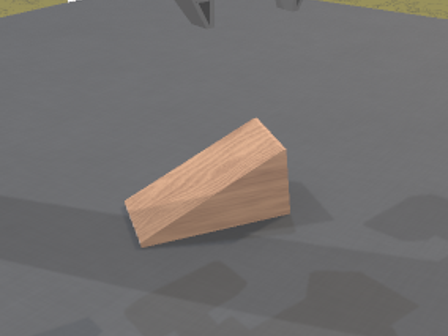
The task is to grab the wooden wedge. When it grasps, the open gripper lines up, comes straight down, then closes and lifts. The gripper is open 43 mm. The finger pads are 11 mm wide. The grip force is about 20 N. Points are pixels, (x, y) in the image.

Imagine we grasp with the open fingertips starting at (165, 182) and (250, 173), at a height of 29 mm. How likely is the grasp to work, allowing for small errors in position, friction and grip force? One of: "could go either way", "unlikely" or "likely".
unlikely
